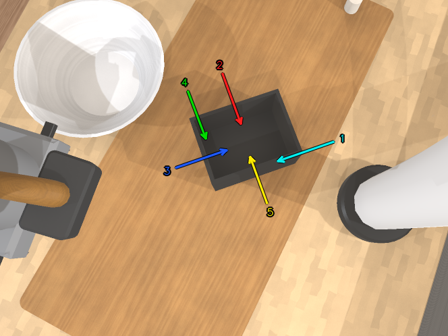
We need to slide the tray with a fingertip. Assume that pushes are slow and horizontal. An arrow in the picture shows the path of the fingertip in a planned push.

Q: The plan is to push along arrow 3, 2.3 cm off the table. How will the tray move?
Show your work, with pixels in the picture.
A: The push goes from [176, 167] to [226, 150].
In the picture, it goes mostly right.
The center of mass is at [245, 143].
The push's line passes through the center of mass.
Pushing right, through the center of mass, slides it with almost no turn.
Answer: It slides along with almost no turn.
